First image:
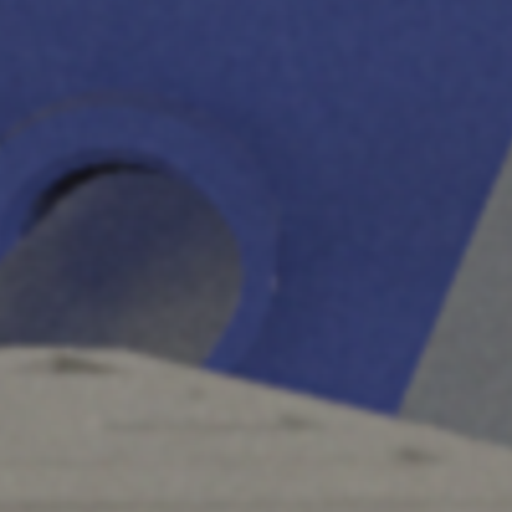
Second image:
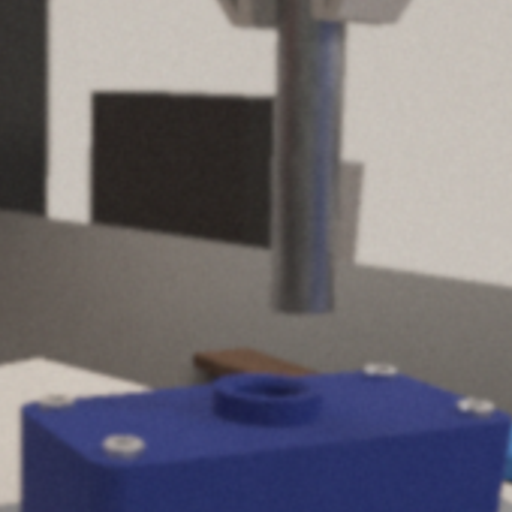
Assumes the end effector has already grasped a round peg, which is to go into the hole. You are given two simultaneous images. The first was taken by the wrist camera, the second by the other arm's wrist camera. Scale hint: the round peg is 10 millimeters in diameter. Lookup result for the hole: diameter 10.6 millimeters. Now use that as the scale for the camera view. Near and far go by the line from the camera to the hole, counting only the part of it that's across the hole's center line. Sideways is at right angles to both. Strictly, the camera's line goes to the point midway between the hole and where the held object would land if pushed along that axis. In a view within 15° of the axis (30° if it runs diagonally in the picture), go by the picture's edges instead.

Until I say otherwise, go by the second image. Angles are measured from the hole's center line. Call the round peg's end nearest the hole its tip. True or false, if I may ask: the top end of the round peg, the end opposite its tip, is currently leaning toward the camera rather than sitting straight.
False

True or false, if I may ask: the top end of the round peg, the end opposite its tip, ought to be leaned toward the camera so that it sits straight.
True

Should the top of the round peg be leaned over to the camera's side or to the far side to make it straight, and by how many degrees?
To the camera's side, 3 degrees.

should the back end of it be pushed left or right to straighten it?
right

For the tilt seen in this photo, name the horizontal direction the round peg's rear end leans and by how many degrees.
Left, 3°

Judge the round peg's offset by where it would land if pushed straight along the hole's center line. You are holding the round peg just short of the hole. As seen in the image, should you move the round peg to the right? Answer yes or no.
No
